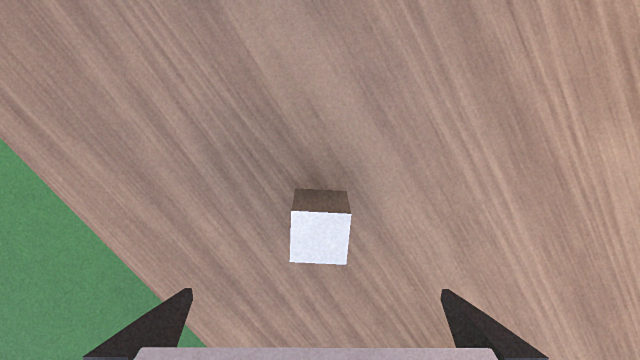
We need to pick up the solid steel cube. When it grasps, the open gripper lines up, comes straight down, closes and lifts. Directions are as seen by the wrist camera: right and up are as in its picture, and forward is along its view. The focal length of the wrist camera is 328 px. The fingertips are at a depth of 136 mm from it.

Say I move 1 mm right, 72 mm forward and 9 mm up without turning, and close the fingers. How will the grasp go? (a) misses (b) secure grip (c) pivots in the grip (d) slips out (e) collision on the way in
a

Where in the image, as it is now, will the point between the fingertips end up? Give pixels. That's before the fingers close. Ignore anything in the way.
(320, 240)
